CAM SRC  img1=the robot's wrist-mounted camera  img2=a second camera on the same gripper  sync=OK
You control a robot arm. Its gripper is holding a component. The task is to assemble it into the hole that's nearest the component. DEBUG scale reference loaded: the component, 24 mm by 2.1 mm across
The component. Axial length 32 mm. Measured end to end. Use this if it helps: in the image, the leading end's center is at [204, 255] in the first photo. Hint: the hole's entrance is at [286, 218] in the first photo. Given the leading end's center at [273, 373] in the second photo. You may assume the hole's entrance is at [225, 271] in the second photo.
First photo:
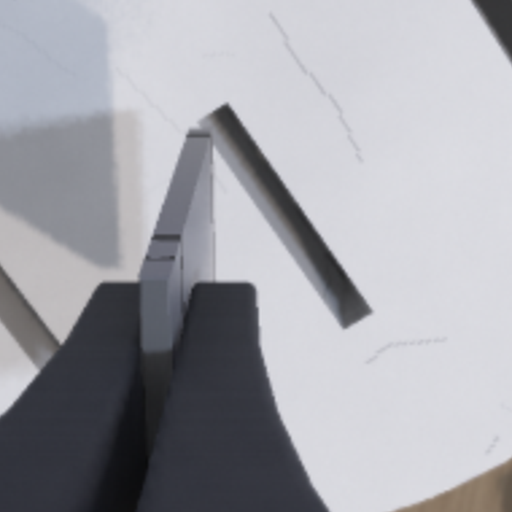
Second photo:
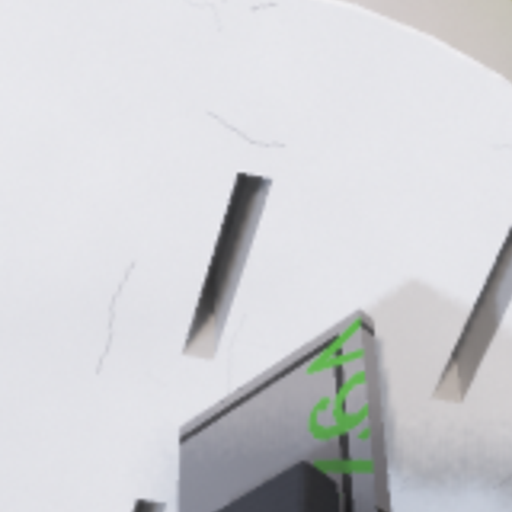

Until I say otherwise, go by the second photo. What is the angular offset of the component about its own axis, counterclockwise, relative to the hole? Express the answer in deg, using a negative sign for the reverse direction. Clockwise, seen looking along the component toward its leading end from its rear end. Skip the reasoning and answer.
-33
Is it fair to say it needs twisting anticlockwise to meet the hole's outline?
Yes
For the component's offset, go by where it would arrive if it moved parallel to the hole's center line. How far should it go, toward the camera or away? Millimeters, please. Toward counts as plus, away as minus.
+5 mm
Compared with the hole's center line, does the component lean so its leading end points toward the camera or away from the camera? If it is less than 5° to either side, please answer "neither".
neither
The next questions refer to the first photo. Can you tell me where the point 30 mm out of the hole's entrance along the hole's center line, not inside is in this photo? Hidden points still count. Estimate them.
[274, 360]
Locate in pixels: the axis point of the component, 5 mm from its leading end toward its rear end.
[198, 278]
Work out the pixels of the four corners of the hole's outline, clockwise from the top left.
[196, 121], [227, 102], [373, 312], [343, 330]
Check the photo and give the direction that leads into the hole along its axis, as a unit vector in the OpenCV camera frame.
[0.01, -0.26, 0.96]
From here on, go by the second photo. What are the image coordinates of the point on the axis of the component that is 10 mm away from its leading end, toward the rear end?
[276, 449]
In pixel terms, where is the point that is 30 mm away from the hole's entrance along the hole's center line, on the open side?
[221, 501]
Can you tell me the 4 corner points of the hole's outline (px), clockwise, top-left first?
[237, 172], [273, 179], [213, 360], [181, 354]
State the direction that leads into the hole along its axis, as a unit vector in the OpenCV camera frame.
[-0.01, -0.71, 0.71]
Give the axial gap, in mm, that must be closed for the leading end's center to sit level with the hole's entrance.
9 mm
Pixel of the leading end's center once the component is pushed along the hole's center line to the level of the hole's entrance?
[272, 308]
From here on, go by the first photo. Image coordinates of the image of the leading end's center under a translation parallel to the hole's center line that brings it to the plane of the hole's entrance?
[212, 218]
